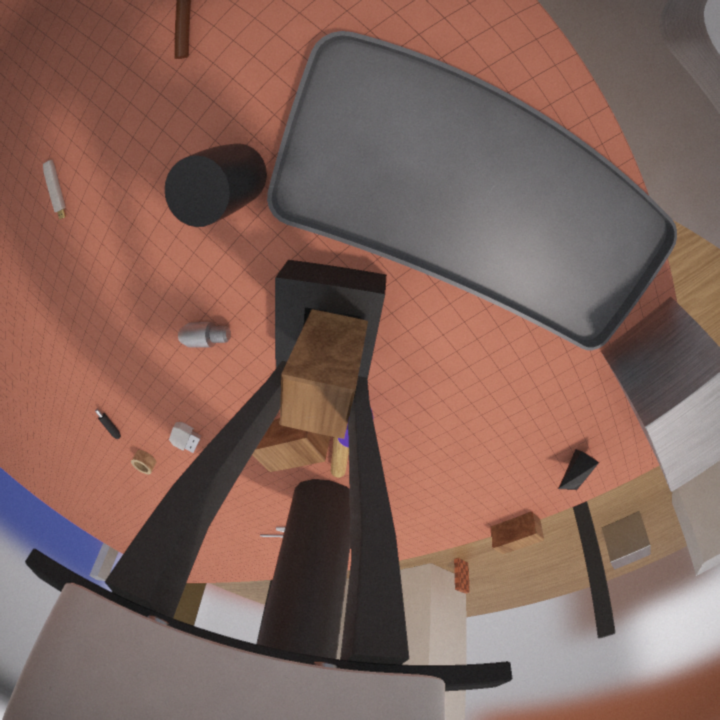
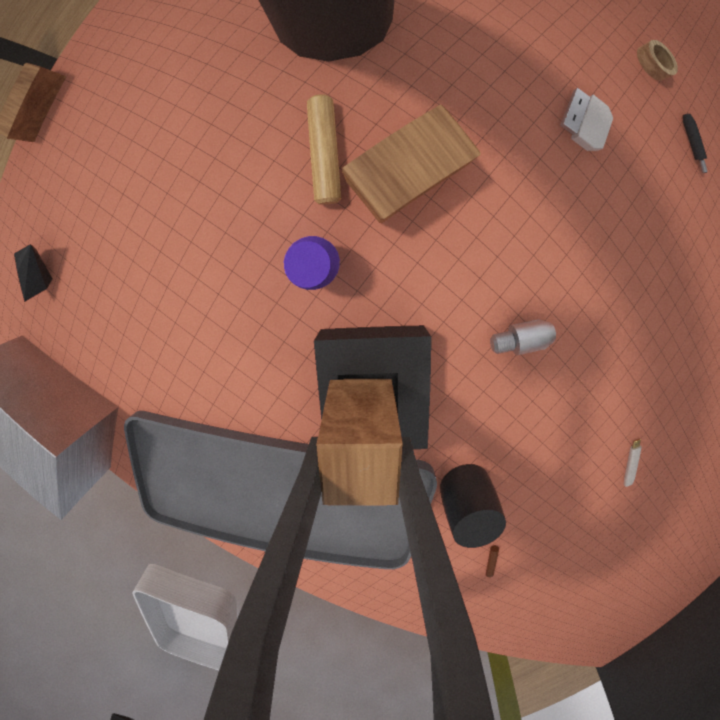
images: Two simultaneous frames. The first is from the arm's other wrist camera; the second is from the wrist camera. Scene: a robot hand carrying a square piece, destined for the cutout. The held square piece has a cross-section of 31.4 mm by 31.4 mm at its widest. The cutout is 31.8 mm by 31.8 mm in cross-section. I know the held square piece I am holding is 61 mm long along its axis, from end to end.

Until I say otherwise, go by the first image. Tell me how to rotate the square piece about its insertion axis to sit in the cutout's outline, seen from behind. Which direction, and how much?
Counterclockwise, 2 degrees
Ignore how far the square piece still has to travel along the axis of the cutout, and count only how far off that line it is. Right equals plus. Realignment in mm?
-4.0 mm
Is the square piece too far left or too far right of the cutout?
right
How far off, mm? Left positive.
-4.0 mm
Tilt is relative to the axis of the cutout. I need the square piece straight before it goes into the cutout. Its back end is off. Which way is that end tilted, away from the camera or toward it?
Toward the camera.
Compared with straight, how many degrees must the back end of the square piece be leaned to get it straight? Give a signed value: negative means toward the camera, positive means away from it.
+2°
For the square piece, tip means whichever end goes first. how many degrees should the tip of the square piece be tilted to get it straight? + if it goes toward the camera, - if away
+2°
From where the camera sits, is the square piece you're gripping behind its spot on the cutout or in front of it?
In front
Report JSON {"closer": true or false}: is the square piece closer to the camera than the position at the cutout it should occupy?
{"closer": true}
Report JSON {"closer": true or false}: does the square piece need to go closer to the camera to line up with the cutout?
{"closer": false}
